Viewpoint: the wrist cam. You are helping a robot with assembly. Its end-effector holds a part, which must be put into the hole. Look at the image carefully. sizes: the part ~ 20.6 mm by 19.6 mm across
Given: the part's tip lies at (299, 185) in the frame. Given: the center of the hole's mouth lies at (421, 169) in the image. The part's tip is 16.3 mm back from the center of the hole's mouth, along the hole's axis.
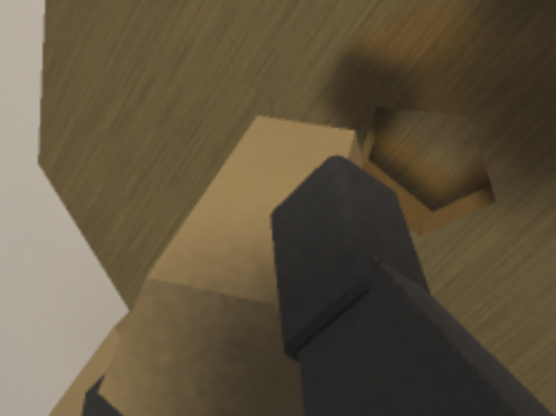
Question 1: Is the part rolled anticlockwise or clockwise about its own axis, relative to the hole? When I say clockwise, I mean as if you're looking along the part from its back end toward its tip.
Clockwise

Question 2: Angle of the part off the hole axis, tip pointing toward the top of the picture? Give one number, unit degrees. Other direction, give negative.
-3

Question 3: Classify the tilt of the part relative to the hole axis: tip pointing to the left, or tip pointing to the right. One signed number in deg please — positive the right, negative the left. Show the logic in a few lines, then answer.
Tip at (299, 185)
30 mm back along its center line: (245, 315)
If it were straight, that would be at (182, 316)
The difference has a component of 63.4 px to the right
At about 9.67 px/mm, that's 63.4 / 9.67 = 6.6 mm
Its back end leans asin(6.6 / 30) = 13° that way, so its tip points to the left
Answer: -13

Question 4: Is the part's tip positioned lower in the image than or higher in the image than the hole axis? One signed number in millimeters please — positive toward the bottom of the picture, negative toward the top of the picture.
-2.2
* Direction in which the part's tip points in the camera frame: [0.25, -0.26, 0.93]
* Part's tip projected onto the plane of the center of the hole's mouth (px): (340, 139)
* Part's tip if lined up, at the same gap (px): (389, 221)
